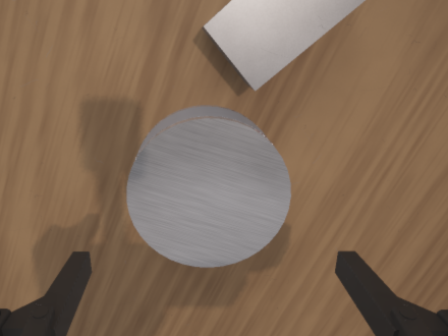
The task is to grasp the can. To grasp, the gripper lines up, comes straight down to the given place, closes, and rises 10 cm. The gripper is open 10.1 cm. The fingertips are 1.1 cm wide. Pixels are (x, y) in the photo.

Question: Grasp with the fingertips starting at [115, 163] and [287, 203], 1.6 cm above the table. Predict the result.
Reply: It's held firmly, and lifts cleanly.
